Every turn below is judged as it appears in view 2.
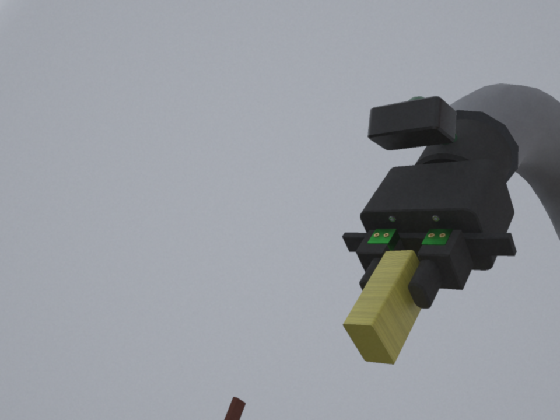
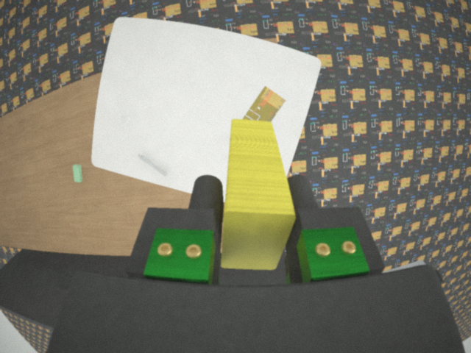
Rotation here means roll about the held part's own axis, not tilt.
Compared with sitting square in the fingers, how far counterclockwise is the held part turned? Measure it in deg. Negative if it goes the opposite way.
-4.9
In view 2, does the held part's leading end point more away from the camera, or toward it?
away
